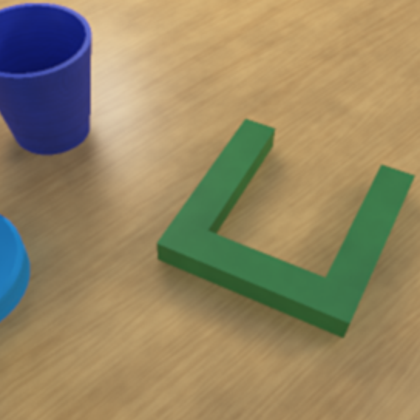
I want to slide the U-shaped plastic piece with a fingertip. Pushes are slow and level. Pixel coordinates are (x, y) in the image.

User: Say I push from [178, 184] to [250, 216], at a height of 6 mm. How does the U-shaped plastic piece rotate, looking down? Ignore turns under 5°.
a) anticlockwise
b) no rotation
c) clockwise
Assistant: b
